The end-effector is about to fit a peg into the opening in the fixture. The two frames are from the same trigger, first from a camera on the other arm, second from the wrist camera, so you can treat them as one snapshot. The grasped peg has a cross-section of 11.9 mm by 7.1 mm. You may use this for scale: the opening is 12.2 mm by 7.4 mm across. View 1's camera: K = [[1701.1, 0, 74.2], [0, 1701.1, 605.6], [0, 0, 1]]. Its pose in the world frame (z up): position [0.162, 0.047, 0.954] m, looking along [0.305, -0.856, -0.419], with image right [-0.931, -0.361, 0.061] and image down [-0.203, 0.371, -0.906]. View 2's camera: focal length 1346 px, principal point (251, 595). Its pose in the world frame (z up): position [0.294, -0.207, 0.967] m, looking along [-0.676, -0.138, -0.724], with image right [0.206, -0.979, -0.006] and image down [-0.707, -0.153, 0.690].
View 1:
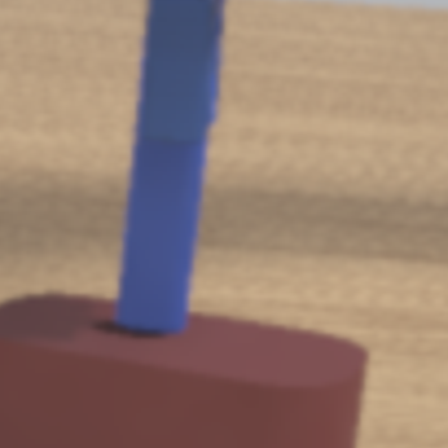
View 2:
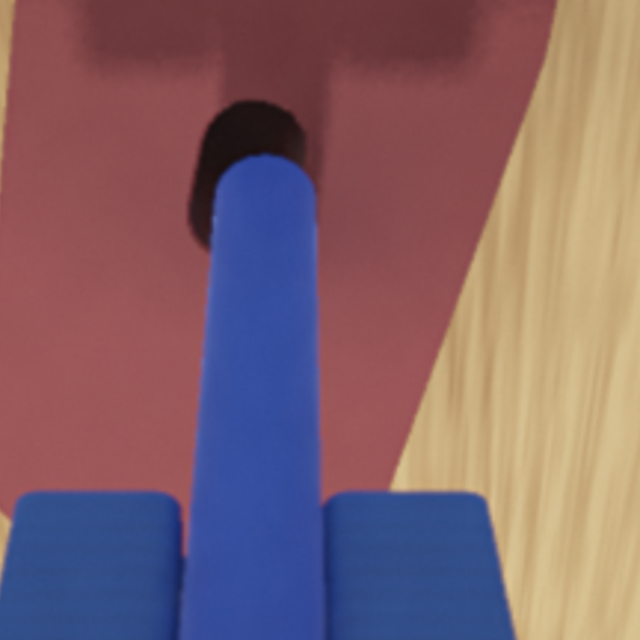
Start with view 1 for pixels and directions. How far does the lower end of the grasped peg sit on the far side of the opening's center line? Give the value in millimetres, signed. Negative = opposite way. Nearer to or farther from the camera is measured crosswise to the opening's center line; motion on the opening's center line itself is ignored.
1.0

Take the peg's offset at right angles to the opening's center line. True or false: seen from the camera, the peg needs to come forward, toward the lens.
True

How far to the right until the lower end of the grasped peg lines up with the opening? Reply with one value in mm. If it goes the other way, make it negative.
-3.2

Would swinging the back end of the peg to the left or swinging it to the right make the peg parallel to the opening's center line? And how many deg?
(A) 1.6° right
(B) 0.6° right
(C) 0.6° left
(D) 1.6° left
D

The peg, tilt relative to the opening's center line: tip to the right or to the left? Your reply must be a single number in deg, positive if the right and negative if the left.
-1.6

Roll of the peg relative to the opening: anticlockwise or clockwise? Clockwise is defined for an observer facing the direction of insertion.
anticlockwise

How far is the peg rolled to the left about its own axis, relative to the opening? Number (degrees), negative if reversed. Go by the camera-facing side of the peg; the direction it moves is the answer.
-11.9
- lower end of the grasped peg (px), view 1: (149, 328)
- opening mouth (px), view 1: (130, 330)
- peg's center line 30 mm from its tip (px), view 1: (170, 146)
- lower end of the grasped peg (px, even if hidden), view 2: (265, 226)
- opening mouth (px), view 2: (247, 184)
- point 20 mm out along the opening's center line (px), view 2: (244, 340)
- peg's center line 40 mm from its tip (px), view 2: (253, 629)
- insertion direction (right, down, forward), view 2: [0.01, -0.69, 0.72]
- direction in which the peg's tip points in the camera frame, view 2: [0.02, -0.71, 0.70]
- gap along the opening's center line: 0.3 mm
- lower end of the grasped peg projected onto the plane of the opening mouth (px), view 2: (265, 224)
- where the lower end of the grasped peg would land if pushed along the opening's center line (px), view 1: (149, 329)

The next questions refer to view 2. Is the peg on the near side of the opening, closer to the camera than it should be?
No
